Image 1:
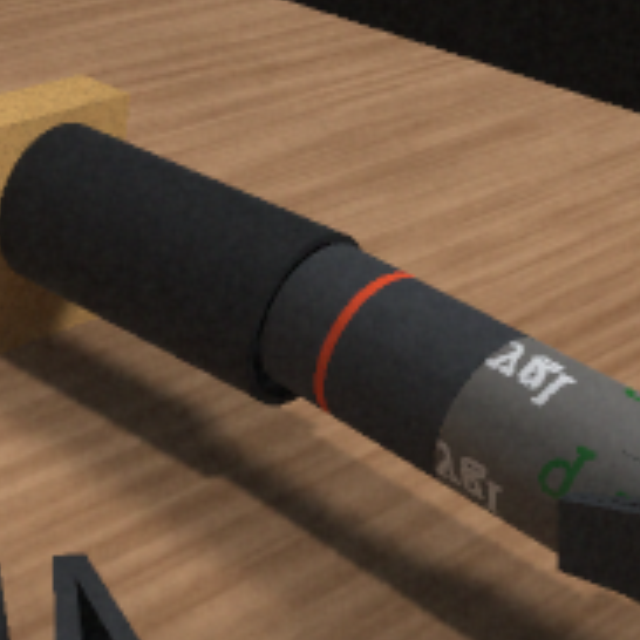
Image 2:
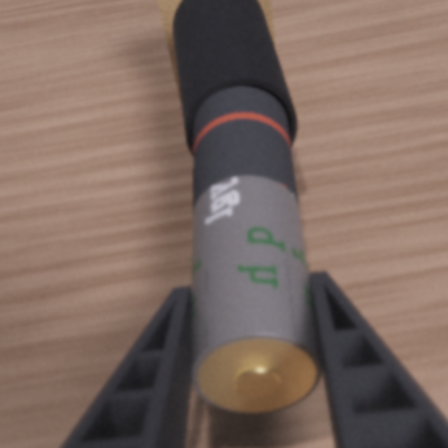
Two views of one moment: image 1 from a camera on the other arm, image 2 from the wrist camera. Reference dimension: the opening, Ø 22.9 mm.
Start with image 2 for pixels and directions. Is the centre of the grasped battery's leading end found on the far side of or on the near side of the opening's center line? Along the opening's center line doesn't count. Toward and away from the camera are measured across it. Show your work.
Image 2: tip at (240, 127), opening at (241, 131)
Image 1: tip at (313, 314), opening at (307, 321)
Let g be the gap along the axis, d the offset away from image 2's camera, and s the offset to the right in image 2
s ≈ -0.1 mm
In image 2 it looks -0.8 mm out along the axis: 0.54 g + 0.84 d = -0.8
In image 1 it looks 0.4 mm out along the axis: 0.86 g + 0.27 d + 0.43 s = 0.4
Solving: g = 1.0 mm, d = -1.6 mm
Answer: Near side

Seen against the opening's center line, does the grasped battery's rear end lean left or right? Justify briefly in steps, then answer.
Tip at (240, 127)
50 mm back along its center line: (251, 288)
If it were straight, that would be at (274, 280)
The difference has a component of 24.3 px left
At about 5.65 px/mm, that's 24.3 / 5.65 = 4.3 mm
Its rear end leans asin(4.3 / 50) = 5° that way, so its tip points right
Answer: Left

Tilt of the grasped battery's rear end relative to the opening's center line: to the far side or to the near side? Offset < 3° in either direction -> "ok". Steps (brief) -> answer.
If it were straight, the grasped battery would be seen about 32° from end-on
It's seen about 34° from end-on
Its rear end leans 34 - 32 = 2° to the far side, so its tip points to the near side
Answer: ok

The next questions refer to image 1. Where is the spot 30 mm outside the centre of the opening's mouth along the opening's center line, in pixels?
(488, 407)

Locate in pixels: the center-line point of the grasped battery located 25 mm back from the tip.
(453, 393)

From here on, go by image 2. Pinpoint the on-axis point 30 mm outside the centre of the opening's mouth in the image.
(259, 213)

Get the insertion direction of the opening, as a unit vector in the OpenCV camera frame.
[-0.13, -0.71, 0.69]

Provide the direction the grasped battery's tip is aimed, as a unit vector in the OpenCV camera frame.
[-0.04, -0.74, 0.67]

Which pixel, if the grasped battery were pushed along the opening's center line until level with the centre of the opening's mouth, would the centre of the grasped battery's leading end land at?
(240, 125)

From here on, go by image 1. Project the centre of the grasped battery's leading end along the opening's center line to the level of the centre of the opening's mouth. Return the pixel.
(308, 312)

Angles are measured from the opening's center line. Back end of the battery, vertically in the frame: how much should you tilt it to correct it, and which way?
3°, up

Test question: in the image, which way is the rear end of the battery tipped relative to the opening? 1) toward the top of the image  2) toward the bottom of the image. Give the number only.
2

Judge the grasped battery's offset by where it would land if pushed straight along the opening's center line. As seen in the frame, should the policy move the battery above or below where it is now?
Below
